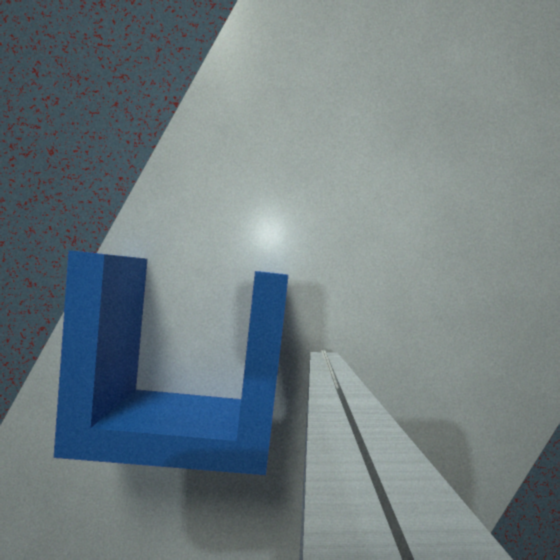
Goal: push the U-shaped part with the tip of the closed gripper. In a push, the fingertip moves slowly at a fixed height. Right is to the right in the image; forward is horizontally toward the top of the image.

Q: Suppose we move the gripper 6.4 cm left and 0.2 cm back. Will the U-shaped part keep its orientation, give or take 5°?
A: Yes.
